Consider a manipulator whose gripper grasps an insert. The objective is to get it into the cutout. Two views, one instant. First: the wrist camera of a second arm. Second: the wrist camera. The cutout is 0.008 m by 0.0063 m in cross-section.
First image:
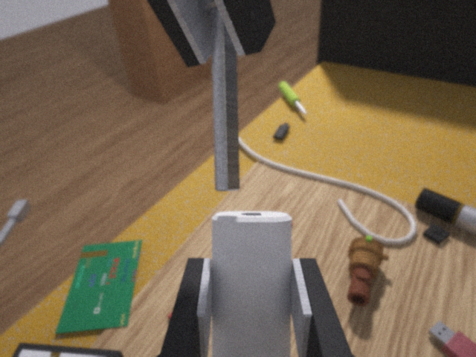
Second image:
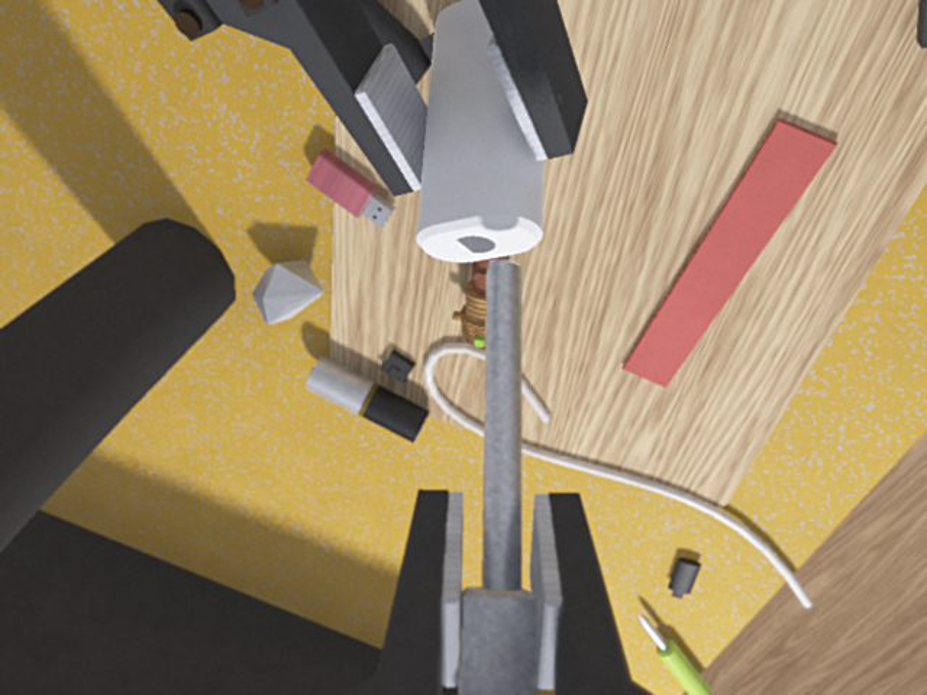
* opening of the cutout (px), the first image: (253, 214)
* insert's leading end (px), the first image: (228, 190)
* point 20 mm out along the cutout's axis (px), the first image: (254, 149)
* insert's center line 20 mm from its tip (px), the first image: (226, 123)
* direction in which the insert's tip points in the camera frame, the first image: [0.02, 1.00, 0.00]
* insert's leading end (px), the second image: (500, 267)
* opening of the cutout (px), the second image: (475, 244)
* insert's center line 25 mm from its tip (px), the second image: (498, 408)
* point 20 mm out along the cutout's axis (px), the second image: (468, 346)
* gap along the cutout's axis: 7 mm
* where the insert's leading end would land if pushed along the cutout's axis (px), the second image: (502, 228)
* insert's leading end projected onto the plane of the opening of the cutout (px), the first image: (227, 215)
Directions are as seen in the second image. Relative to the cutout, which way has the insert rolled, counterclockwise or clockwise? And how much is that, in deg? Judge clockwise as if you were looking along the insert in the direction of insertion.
32° clockwise
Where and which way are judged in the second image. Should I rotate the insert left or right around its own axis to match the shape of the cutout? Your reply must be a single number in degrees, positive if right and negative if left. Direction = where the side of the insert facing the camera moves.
-32
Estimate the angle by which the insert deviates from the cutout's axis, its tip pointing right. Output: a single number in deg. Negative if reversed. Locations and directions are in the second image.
-2
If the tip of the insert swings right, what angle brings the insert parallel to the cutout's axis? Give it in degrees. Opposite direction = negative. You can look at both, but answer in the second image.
2
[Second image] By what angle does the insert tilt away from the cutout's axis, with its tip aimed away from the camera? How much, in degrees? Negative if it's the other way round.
-1
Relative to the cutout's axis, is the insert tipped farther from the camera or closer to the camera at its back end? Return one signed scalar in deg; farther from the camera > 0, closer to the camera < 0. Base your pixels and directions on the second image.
1
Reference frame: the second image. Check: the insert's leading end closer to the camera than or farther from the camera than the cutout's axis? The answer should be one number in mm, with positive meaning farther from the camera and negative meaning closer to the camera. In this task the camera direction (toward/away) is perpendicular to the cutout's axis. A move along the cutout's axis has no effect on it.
-8
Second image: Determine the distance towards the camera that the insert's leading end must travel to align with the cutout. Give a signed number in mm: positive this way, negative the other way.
-8
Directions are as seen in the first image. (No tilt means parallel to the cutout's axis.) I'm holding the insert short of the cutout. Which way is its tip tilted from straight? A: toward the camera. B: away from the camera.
A
